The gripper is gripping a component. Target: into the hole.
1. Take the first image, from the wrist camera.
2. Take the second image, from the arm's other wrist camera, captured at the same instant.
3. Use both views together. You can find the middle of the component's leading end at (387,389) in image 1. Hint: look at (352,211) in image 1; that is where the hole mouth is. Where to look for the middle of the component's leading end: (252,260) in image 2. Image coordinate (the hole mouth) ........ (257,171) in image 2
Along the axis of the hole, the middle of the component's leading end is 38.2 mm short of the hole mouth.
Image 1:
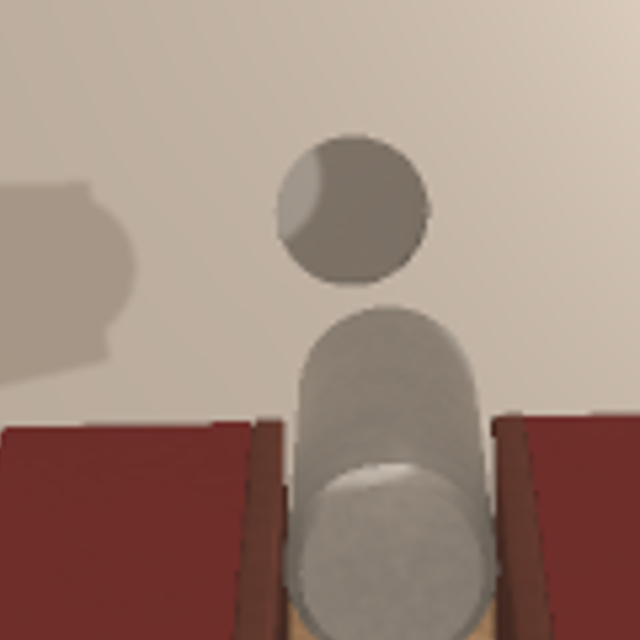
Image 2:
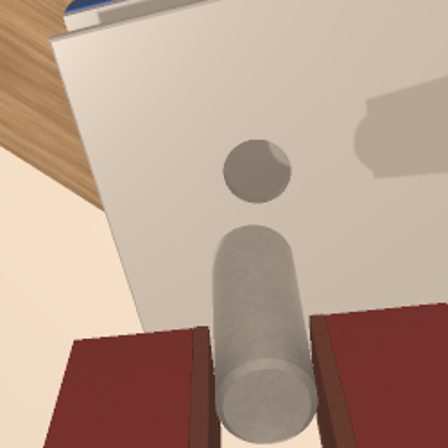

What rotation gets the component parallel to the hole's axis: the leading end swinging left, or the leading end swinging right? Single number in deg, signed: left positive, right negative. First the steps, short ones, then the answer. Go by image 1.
Leading end at (387,389)
30 mm back along its center line: (390,544)
If it were straight, that would be at (428,537)
The difference has a component of 37.8 px left
At about 19.8 px/mm, that's 37.8 / 19.8 = 1.9 mm
Its rear end leans asin(1.9 / 30) = 4° that way, so its leading end points right
Final answer: 4
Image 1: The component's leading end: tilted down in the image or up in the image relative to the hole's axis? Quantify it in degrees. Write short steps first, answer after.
Leading end at (387,389)
30 mm back along its center line: (390,544)
If it were straight, that would be at (428,537)
The difference has a component of 6.6 px down in the image
At about 19.13 px/mm, that's 6.6 / 19.13 = 0.3 mm
Its rear end leans asin(0.3 / 30) = 1° that way, so its leading end points up in the image
Final answer: 1° up
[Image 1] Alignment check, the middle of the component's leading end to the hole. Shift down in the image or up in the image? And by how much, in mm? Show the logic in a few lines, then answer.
Leading end at (387,389), hole at (352,211)
Gap along the axis ≈ 38.2 mm
Pushed straight in, it lands at (350,256)
Its miss has a component of 45.1 px down in the image
Scale that way ≈ 13.77 px/mm
Offset = 45.1 / 13.77 = 3.3 mm
Final answer: 3.3 mm up
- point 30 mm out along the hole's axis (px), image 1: (380,305)
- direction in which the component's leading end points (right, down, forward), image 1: [0.00, -0.18, 0.98]
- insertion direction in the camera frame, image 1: [-0.06, -0.17, 0.98]
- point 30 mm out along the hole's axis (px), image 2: (253,254)
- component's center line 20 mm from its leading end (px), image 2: (260,336)
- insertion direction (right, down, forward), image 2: [0.05, -0.53, 0.84]
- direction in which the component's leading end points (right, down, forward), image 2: [-0.01, -0.52, 0.85]
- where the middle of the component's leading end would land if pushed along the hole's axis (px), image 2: (256,152)
